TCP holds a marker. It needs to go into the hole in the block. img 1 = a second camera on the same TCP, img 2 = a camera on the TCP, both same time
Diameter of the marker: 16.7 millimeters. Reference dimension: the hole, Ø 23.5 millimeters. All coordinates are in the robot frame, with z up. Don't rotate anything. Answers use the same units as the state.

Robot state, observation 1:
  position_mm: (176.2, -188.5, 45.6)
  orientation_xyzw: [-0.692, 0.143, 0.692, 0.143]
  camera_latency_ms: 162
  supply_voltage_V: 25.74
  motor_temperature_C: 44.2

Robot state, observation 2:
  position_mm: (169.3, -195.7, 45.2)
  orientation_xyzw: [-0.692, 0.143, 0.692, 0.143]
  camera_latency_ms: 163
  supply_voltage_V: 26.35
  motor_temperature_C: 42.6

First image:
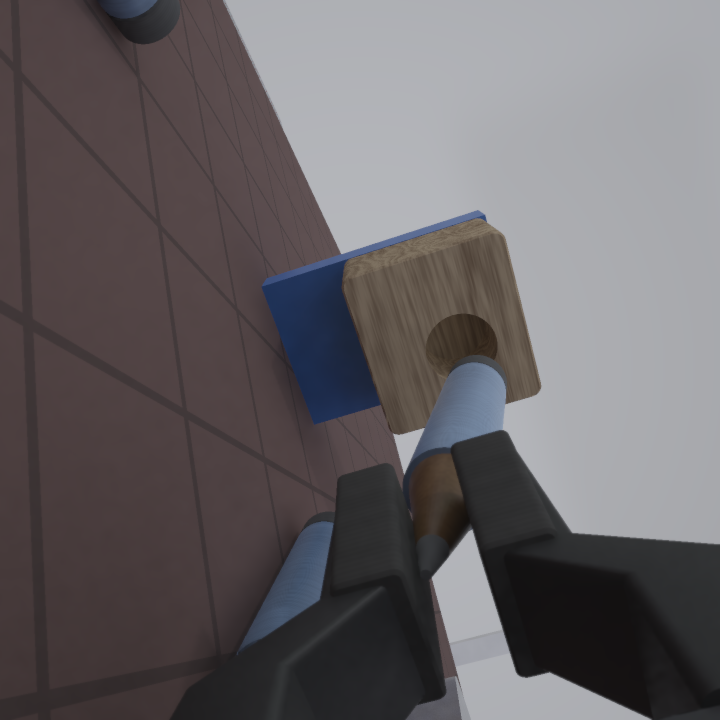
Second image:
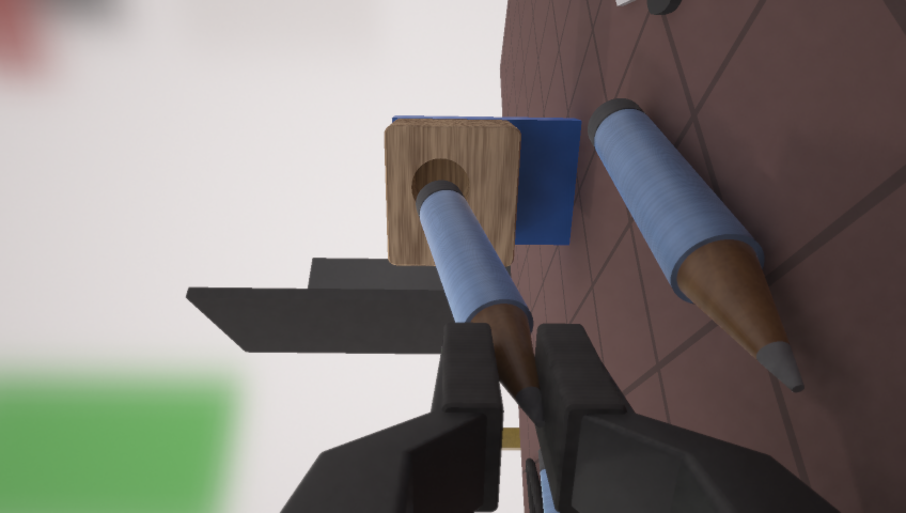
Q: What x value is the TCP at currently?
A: 169.3

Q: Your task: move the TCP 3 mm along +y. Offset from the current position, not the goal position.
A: (0.0, 3.0, 0.0)
